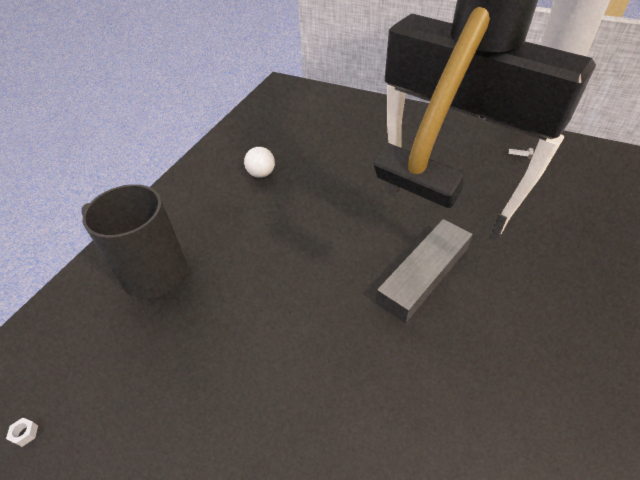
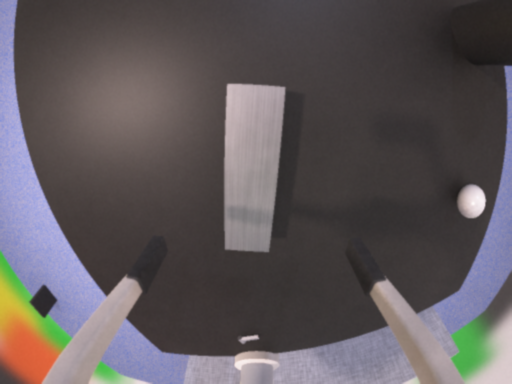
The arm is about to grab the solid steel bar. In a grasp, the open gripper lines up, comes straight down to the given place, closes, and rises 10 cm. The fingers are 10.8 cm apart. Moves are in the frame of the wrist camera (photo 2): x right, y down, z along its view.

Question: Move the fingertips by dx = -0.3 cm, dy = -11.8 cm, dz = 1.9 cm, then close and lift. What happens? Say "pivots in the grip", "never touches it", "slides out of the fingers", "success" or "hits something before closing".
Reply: never touches it

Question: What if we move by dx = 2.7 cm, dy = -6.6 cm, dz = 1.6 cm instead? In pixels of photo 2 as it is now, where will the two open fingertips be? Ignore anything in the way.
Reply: (214, 138) and (370, 144)

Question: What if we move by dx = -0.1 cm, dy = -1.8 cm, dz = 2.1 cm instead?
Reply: (175, 211) and (334, 213)

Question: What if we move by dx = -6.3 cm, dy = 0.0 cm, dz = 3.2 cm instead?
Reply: (116, 229) and (243, 237)
